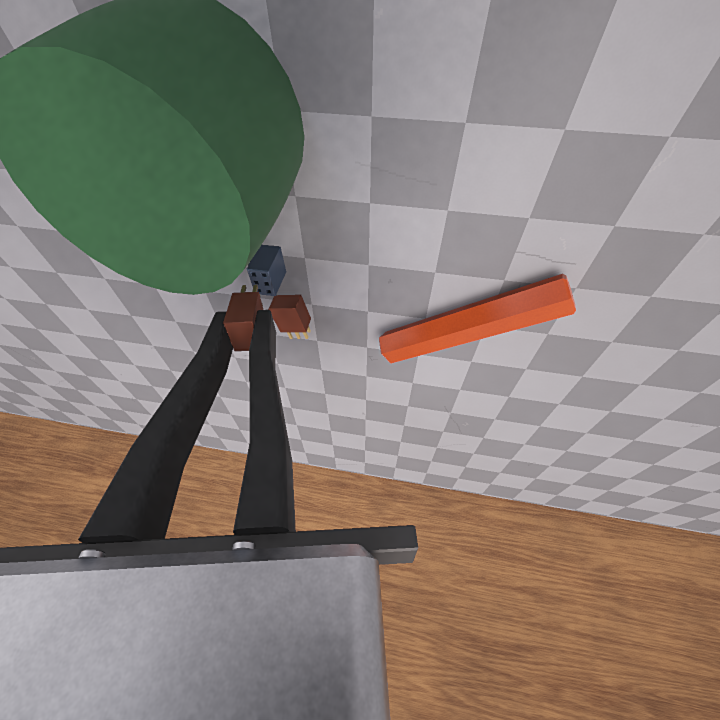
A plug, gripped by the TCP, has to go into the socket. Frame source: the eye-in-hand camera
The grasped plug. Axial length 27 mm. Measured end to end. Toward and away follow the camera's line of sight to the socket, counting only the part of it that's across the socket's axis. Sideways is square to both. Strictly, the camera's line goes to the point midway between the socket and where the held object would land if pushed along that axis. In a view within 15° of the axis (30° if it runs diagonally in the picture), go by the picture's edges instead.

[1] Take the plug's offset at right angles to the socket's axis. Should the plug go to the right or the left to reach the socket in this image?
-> The right
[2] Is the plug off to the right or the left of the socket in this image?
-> The left
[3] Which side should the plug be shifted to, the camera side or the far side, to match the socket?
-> The far side, 2 mm.
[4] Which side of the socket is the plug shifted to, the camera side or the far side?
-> The camera side, 2 mm.
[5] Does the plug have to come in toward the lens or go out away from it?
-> out
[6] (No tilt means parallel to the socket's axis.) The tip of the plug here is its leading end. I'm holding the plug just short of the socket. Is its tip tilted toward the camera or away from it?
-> Away from the camera.
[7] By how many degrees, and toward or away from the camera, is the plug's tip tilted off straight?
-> 11 degrees, away from the camera.
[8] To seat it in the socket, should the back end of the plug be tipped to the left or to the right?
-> left
